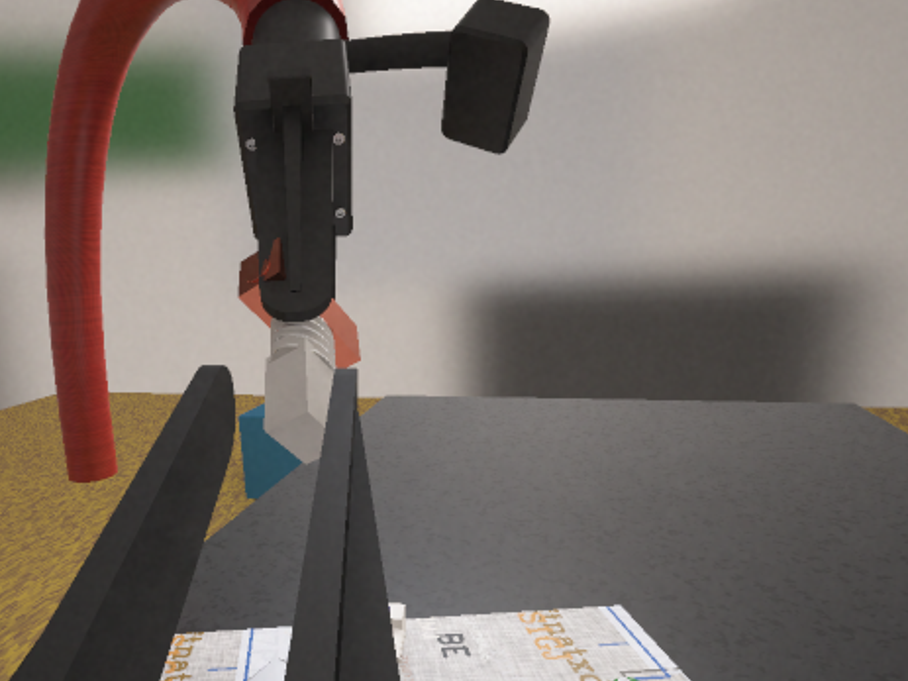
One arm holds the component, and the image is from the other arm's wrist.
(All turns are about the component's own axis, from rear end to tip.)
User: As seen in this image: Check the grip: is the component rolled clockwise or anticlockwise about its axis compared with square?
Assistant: Anticlockwise
